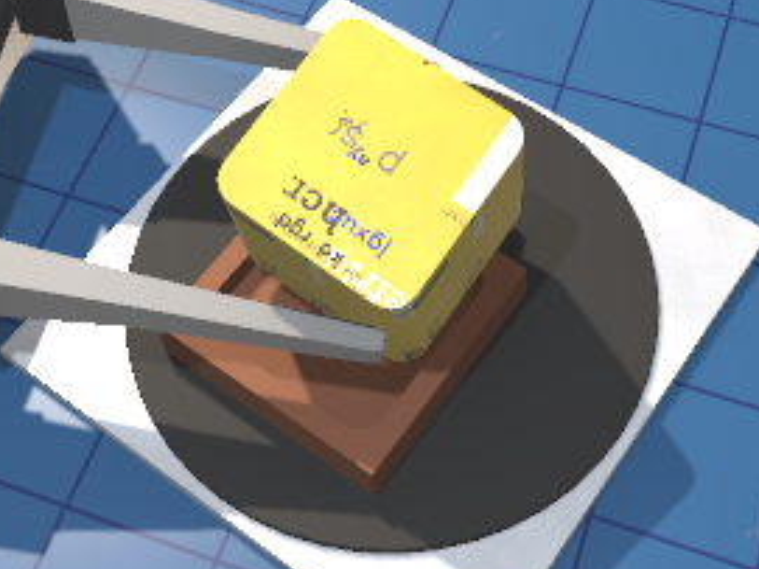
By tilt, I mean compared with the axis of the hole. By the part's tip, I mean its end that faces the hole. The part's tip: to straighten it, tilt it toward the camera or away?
Toward, by 14°.
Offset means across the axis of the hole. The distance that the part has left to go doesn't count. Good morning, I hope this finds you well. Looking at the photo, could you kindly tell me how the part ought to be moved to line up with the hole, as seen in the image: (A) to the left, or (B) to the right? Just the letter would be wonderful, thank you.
A
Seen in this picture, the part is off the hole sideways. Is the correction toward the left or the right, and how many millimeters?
Toward the left, 12.5 mm
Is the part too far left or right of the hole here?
right
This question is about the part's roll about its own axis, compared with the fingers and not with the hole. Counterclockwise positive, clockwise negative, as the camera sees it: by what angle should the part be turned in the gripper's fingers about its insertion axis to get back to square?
24°
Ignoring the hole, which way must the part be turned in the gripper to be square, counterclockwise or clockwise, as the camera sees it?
It must be turned counterclockwise in the gripper.
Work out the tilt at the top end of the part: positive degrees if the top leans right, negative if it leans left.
-3°
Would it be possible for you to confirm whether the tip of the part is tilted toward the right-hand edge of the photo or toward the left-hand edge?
It is tilted toward the right-hand edge.
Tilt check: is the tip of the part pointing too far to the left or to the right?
right
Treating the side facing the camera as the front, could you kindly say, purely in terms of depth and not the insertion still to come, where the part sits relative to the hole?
Behind it
